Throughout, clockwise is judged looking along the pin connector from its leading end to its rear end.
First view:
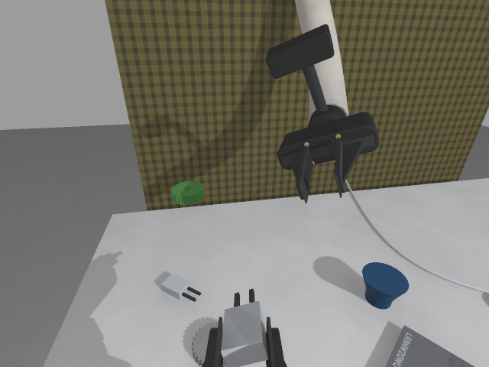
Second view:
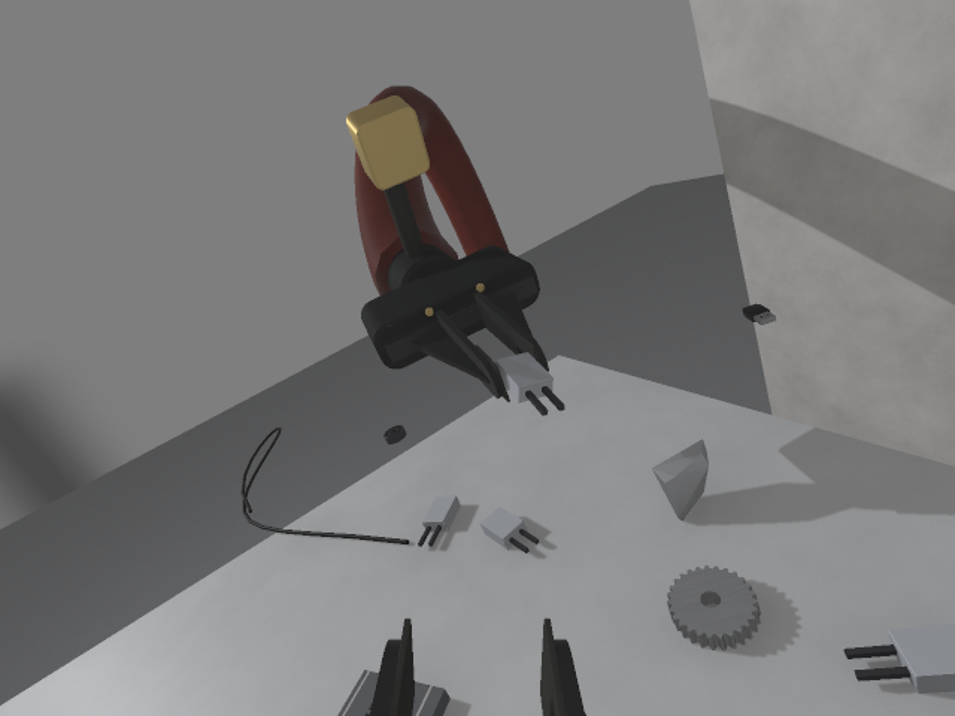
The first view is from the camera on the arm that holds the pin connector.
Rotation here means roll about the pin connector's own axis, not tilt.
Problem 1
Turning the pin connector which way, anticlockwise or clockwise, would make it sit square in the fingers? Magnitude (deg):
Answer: 16° anticlockwise
